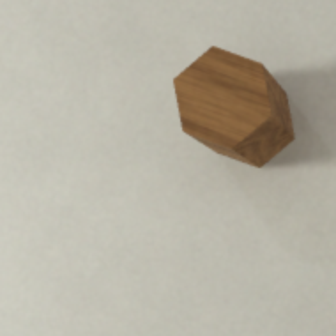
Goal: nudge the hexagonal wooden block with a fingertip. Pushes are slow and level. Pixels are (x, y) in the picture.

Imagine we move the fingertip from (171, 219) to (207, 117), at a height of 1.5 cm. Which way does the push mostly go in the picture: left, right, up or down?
up

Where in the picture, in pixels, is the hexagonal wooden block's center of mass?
(237, 111)

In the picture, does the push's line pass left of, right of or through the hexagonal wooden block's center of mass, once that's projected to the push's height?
Left of it

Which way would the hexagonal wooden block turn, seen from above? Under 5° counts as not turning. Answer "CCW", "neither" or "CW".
CW
